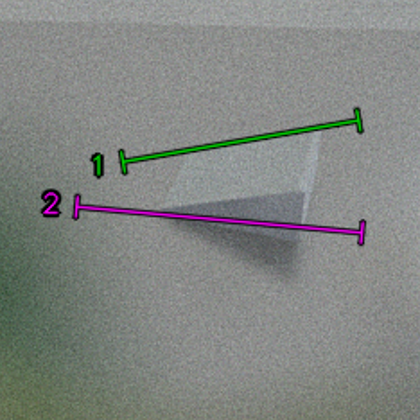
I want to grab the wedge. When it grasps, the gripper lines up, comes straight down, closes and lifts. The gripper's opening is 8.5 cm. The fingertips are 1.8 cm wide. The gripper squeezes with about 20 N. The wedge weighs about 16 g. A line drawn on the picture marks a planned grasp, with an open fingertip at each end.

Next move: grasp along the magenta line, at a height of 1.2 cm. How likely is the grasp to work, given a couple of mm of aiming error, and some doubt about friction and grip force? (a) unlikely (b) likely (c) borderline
a
